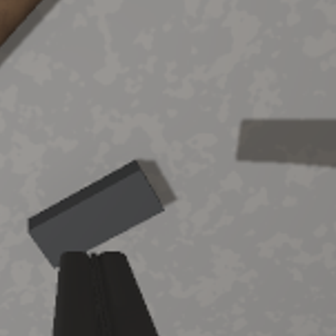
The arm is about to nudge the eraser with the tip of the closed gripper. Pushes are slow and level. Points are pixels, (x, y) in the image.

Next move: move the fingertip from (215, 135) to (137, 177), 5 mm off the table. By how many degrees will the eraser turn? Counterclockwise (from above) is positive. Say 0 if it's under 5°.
0
